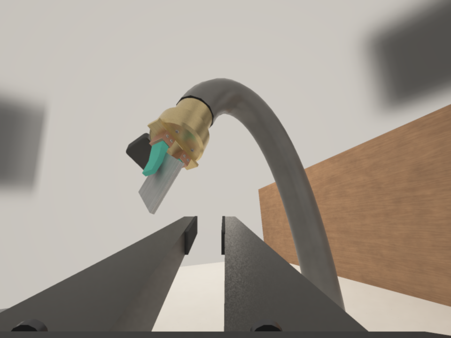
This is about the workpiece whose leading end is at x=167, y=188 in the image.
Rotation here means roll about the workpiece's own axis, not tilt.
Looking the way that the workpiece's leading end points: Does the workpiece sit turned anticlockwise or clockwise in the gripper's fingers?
clockwise
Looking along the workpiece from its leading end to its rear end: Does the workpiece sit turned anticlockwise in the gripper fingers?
yes
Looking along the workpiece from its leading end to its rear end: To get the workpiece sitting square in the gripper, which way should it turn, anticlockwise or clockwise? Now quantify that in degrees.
clockwise, 18°
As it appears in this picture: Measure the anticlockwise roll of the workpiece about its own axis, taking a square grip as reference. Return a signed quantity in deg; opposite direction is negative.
18
